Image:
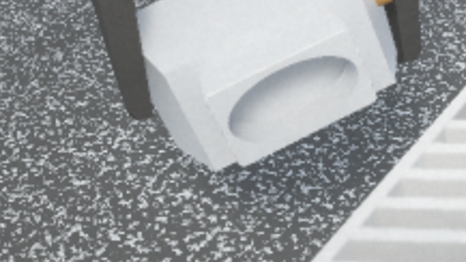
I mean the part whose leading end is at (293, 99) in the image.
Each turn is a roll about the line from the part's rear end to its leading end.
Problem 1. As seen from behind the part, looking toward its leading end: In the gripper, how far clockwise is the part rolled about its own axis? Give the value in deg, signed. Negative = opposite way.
20
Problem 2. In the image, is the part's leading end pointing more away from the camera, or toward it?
toward
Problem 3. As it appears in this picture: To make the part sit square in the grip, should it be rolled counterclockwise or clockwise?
clockwise
